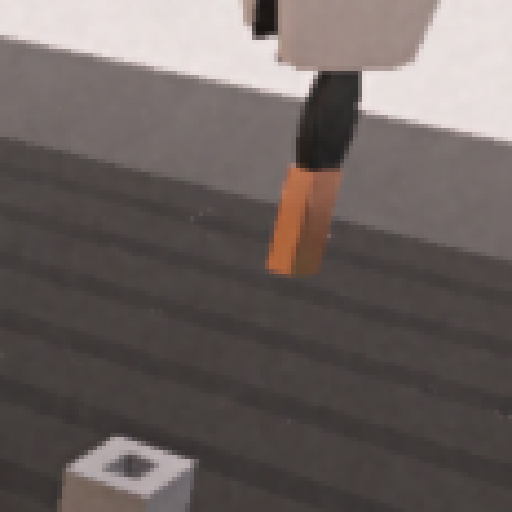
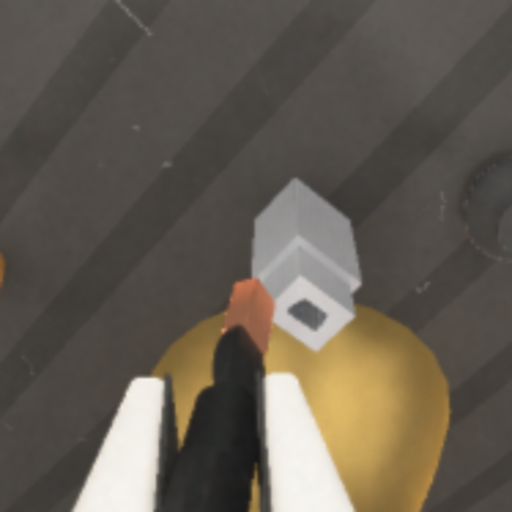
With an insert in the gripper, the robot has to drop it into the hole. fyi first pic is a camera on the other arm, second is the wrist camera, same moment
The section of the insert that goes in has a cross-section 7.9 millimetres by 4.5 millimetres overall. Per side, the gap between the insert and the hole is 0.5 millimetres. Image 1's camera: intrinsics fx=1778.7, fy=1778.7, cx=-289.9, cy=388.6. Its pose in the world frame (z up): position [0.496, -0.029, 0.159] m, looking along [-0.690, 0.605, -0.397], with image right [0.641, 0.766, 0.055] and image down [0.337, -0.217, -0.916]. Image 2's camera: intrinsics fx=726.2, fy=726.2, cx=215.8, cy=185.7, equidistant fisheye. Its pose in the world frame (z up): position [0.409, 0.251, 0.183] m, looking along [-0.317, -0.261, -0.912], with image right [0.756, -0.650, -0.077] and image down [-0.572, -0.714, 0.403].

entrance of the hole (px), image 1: (131,465)
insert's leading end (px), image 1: (293,271)
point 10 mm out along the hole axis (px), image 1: (141,403)
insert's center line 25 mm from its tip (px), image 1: (332,103)
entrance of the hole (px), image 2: (308,314)
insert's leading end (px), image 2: (256,295)
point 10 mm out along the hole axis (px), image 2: (310,341)
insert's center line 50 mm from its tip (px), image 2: (208,497)
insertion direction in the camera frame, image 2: [0.08, -0.40, 0.91]
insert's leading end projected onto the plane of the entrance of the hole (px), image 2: (260,223)
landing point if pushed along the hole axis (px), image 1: (260,441)
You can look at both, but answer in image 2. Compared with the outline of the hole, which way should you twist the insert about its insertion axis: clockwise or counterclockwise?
Twist it counterclockwise.
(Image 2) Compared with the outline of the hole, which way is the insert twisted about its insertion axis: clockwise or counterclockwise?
It's twisted clockwise.
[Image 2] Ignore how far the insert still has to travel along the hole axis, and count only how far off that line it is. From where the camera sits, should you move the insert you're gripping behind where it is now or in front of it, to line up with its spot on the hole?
Behind
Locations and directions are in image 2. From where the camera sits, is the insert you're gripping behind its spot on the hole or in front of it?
In front
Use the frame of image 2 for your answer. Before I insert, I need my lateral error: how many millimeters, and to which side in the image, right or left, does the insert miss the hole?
10.1 mm, left
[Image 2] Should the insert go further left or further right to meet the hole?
right
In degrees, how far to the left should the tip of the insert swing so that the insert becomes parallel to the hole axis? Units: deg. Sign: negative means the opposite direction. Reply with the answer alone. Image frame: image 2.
4
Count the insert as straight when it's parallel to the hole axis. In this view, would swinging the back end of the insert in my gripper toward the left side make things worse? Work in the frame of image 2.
Yes
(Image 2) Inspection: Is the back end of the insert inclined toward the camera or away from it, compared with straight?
The back end is inclined 4° toward the camera.
